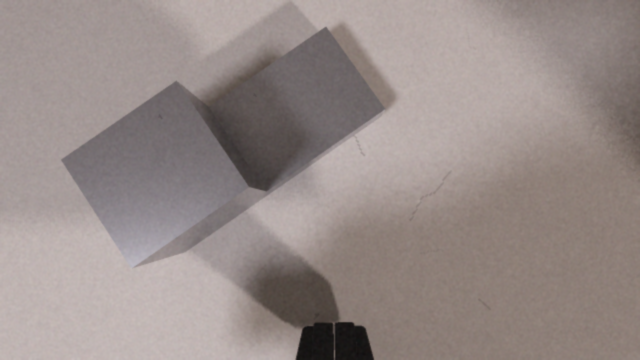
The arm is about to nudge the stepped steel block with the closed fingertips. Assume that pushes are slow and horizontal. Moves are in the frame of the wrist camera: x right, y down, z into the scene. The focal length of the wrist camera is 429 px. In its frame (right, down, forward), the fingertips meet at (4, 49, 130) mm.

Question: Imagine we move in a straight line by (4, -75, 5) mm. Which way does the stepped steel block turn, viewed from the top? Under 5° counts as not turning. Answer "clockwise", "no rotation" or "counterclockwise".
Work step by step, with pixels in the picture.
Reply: The push goes from (334, 340) to (345, 94).
In the picture, it goes mostly up.
The center of mass is at (214, 159). Projected to the push's height, it's at (221, 162).
The push's line passes right of the center of mass.
Pushing up, right of the center of mass, turns it counterclockwise.
Answer: counterclockwise
